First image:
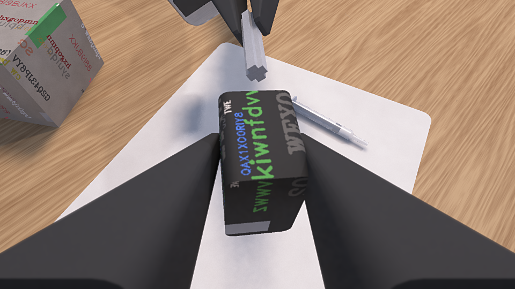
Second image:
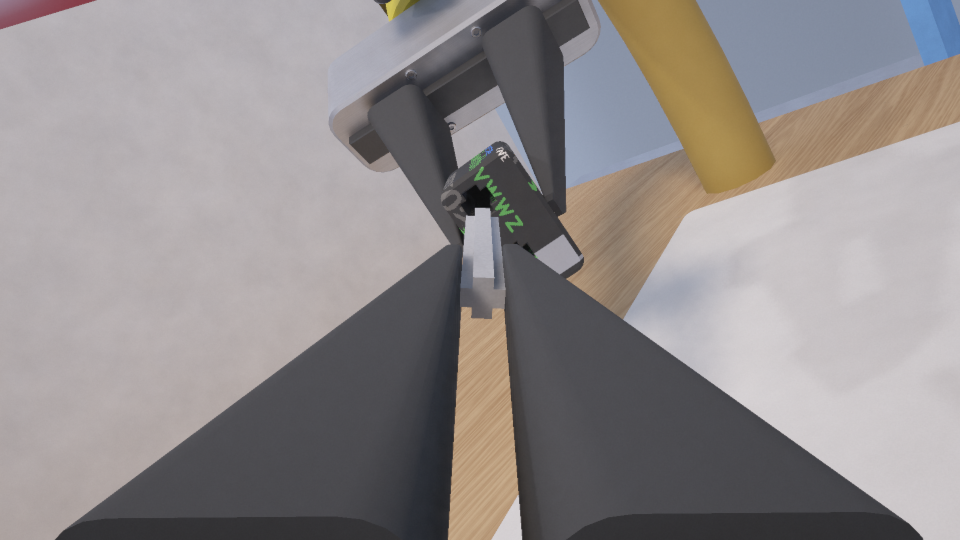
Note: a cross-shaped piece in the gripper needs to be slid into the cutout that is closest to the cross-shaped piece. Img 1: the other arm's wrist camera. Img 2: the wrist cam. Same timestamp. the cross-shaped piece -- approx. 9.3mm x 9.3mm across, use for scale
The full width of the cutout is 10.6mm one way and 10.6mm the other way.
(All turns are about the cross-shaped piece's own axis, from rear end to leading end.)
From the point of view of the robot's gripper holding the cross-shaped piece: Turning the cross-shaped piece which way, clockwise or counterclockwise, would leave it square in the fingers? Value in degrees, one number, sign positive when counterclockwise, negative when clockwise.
3
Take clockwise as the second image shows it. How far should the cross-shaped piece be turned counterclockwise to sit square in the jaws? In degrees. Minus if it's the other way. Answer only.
3
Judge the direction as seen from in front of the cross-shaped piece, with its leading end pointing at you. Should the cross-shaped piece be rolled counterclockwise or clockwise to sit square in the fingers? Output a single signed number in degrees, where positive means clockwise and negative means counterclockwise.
3
